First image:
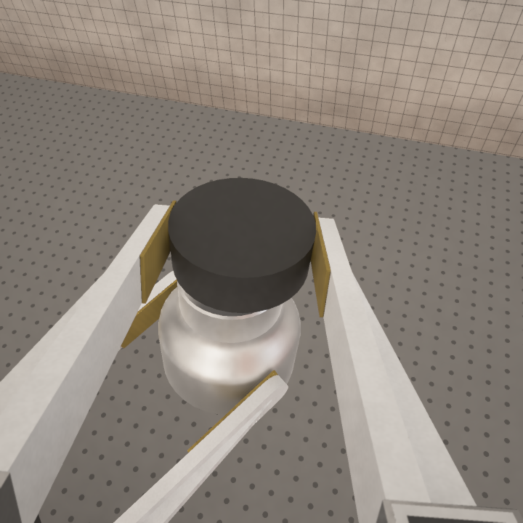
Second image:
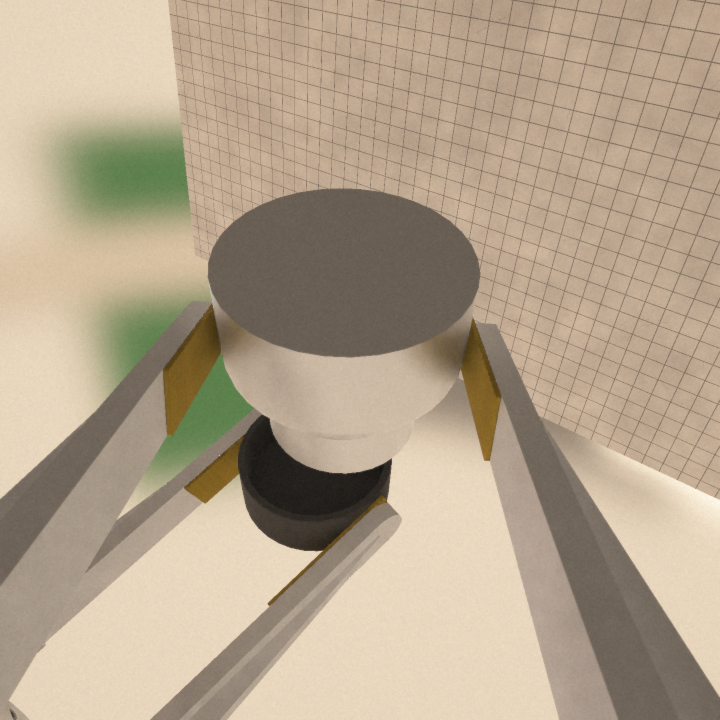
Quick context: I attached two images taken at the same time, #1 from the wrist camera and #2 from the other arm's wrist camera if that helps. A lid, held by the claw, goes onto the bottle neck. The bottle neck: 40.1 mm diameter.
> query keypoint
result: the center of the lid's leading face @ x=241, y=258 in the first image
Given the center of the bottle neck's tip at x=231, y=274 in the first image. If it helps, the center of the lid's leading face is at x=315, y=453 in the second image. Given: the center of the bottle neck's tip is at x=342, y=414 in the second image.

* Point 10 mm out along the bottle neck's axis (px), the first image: x=232, y=255
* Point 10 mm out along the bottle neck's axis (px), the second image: x=342, y=436
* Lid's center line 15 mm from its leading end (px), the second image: x=316, y=481
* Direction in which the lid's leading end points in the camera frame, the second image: [0.03, -0.70, -0.72]
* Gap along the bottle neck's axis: 16.1 mm
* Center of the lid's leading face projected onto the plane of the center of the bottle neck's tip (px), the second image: x=314, y=419
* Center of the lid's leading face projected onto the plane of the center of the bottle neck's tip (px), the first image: x=239, y=290
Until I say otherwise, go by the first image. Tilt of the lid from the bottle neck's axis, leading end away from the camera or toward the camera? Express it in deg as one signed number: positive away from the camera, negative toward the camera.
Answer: 0
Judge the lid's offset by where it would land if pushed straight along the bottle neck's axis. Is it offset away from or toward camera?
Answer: Toward
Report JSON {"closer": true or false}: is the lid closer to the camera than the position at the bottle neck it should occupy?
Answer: {"closer": true}
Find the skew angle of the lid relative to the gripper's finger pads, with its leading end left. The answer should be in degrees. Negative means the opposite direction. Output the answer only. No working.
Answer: 0
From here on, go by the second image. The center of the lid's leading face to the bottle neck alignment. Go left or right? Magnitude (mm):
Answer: Right, 7.9 mm
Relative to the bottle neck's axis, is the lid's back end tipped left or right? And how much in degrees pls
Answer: 0 deg
